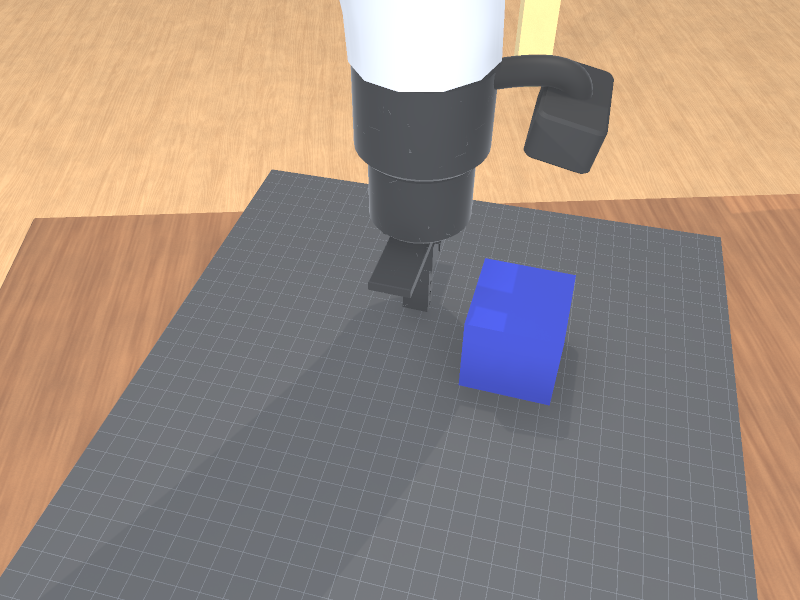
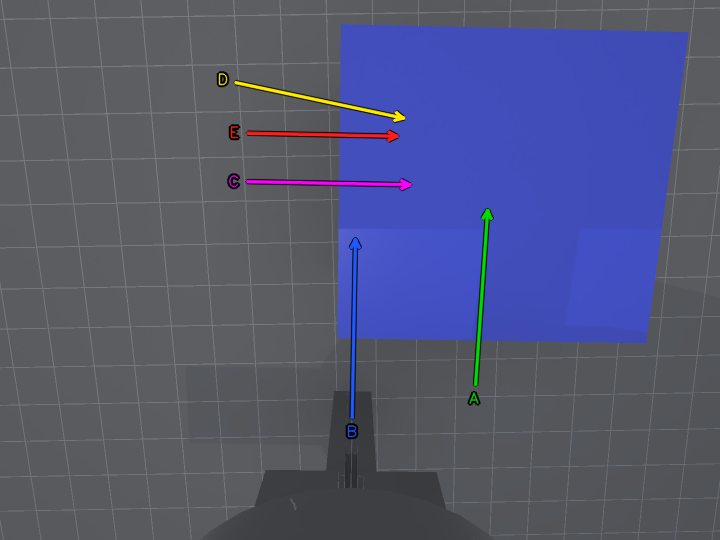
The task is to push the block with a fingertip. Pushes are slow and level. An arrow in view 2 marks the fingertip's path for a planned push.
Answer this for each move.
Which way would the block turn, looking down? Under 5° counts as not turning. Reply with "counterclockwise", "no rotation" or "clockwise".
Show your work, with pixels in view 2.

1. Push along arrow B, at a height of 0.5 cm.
Center of mass: (470, 188)
Path: (352, 417) to (355, 239)
Looking along the push, its line passes 2.5 cm left of the center of mass.
Pushing on the left turns it clockwise.
Answer: clockwise
